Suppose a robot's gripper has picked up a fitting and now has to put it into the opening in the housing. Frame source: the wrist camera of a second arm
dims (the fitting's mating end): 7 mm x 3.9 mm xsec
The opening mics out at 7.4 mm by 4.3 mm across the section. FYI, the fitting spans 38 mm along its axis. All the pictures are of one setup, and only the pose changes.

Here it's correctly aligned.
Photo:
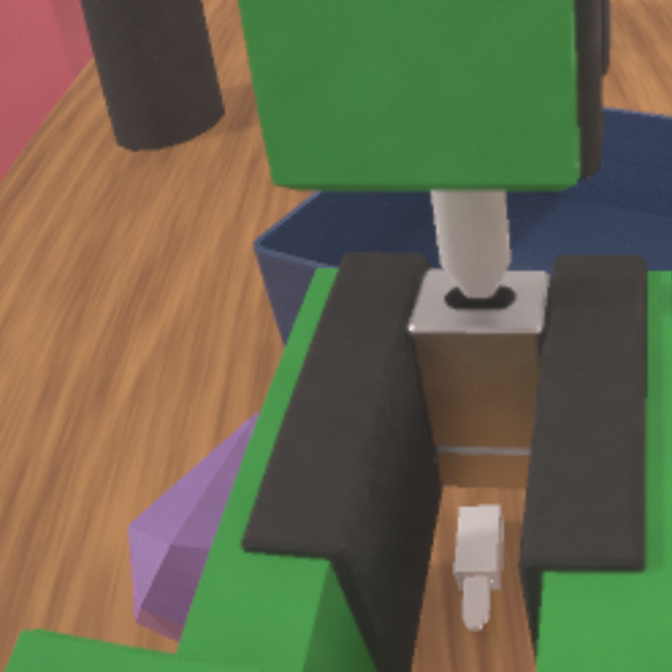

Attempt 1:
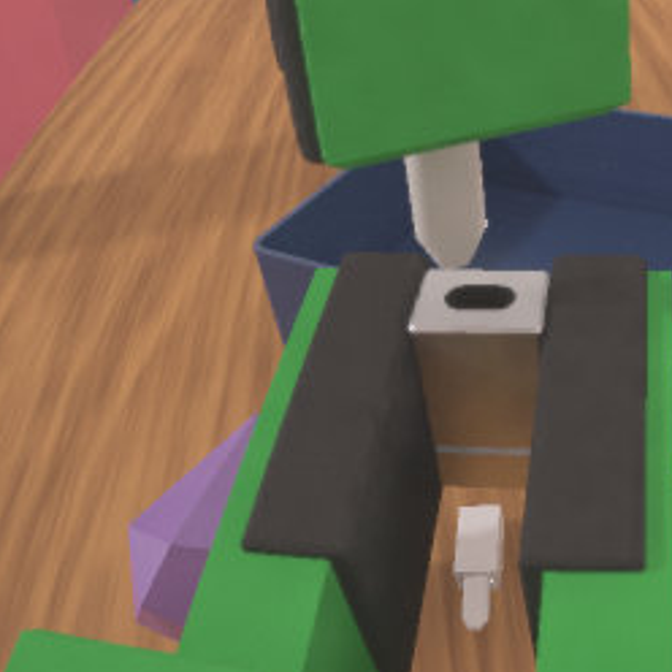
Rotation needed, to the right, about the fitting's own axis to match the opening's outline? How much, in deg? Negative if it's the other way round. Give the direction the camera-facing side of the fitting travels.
-25
